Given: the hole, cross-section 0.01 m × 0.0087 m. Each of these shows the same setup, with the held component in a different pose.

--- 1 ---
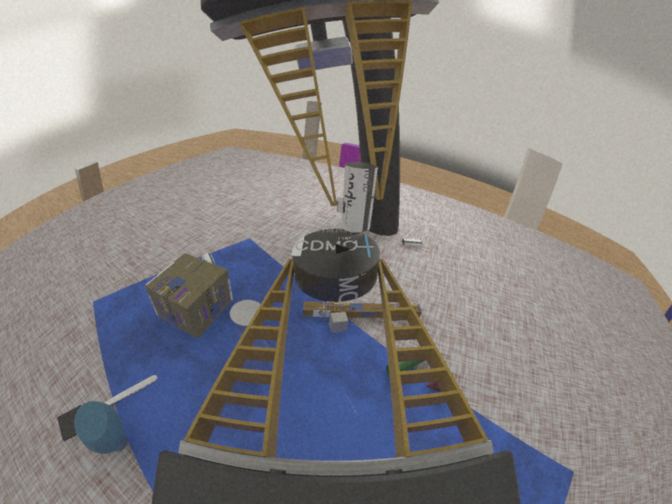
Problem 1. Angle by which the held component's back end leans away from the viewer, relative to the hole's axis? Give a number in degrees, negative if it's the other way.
0
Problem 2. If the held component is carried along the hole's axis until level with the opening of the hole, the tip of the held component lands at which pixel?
(353, 244)
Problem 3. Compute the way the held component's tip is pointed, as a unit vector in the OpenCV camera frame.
[-0.05, 0.82, 0.57]

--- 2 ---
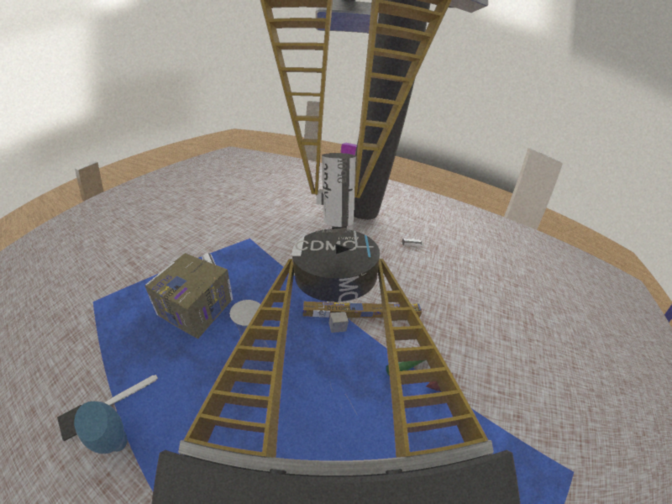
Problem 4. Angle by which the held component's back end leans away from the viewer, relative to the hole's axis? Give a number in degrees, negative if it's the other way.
0
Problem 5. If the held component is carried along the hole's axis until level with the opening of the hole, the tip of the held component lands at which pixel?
(338, 248)
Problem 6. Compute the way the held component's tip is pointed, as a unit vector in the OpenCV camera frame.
[0.00, 0.83, 0.56]

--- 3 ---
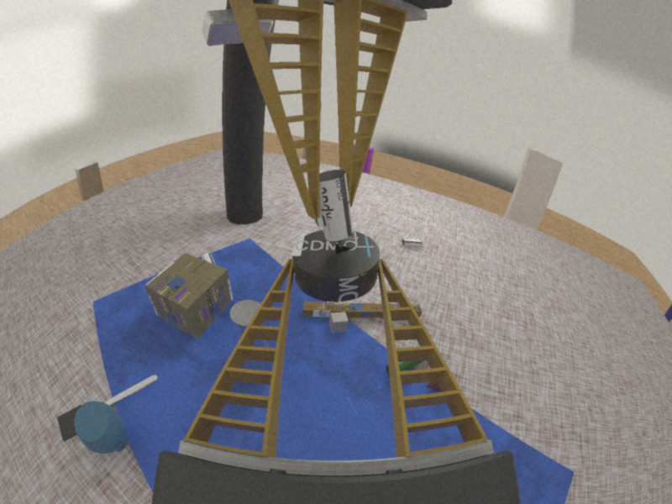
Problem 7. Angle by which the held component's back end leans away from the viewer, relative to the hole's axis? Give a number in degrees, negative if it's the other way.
-7
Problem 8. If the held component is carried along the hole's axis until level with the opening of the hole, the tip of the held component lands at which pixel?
(341, 246)
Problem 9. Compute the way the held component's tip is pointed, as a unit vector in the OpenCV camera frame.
[0.14, 0.75, 0.65]
